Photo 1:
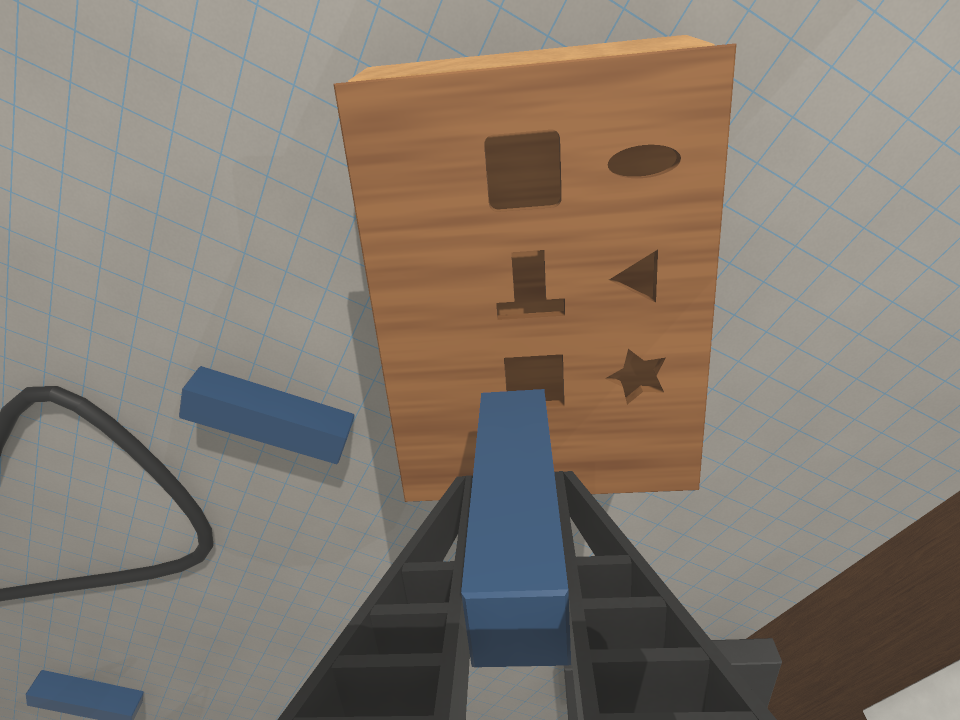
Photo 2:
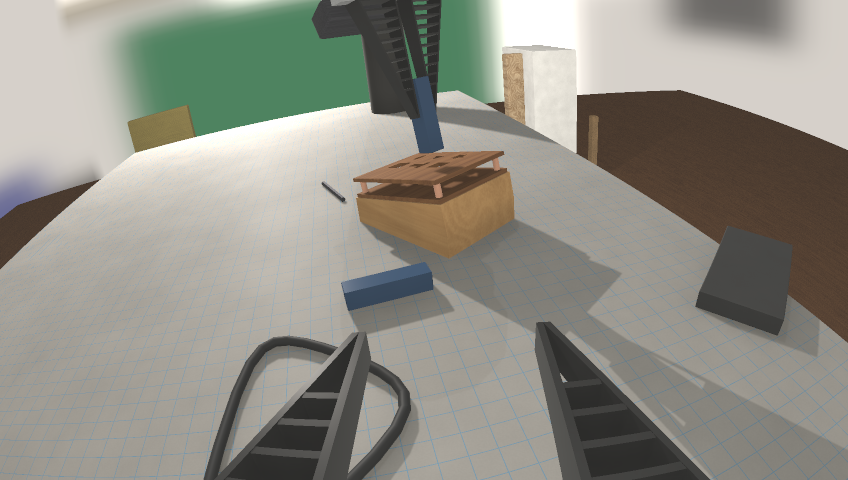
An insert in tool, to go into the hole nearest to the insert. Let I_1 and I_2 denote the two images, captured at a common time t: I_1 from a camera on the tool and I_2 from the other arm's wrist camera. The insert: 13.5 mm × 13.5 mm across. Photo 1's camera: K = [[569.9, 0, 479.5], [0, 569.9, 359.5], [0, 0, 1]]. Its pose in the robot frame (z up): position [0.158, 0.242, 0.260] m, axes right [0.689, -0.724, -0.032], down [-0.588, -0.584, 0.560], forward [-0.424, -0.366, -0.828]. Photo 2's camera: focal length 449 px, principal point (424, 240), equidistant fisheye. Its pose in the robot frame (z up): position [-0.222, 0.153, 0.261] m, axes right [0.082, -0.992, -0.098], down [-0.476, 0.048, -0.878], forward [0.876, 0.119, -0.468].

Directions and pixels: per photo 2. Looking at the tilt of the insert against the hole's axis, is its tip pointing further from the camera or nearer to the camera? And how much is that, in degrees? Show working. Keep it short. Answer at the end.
If it were straight, the insert would be seen about 81° from end-on
It's seen about 81° from end-on
Its rear end leans 81 - 81 = 0°
Answer: 0°
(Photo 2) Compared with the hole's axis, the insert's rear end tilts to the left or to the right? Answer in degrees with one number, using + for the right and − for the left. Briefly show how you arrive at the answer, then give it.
Tip at (431, 151)
50 mm back along its center line: (417, 86)
If it were straight, that would be at (417, 86)
The difference has a component of 0.0 px to the right
At about 1.36 px/mm, that's 0.0 / 1.36 = 0.0 mm
Its rear end leans asin(0.0 / 50) = 0° that way
Answer: 0
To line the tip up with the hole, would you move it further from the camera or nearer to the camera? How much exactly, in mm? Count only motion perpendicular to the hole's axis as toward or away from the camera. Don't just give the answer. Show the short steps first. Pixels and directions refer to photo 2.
Photo 2: tip at (431, 151), hole at (438, 165)
Photo 1: tip at (514, 417), hole at (534, 382)
Let g be the gap along the axis, d the offset away from photo 2's camera, and s the offset to the right in photo 2
s ≈ -2.3 mm
In photo 2 it looks 11.3 mm out along the axis: 0.98 g + 0.2 d = 11.3
In photo 1 it looks 7.2 mm out along the axis: 0.44 g - 0.64 d + 0.62 s = 7.2
Solving: g = 12.5 mm, d = -4.9 mm
Answer: Further, 4.9 mm
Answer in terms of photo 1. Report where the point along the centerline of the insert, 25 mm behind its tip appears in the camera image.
(515, 486)
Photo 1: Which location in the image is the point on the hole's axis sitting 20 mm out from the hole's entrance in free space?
(538, 425)
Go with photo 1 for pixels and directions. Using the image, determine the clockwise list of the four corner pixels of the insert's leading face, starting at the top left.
(484, 393), (541, 390), (544, 439), (488, 442)
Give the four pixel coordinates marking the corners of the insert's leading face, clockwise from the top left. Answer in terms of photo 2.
(420, 153), (432, 149), (443, 148), (431, 153)
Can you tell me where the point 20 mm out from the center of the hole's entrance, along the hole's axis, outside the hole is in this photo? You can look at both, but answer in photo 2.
(432, 140)
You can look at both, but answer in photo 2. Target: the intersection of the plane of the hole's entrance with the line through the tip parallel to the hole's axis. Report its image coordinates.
(435, 166)
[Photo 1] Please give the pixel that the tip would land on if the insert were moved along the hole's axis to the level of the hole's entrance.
(514, 391)
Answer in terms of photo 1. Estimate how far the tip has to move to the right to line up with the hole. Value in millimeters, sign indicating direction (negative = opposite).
4.9
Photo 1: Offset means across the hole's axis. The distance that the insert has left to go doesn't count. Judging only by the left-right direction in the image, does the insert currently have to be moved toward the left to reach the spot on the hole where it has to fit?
No
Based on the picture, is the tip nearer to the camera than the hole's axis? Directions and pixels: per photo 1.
No
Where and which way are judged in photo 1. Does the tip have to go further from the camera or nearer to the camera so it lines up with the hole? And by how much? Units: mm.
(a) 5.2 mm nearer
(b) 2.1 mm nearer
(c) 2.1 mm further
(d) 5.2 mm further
b
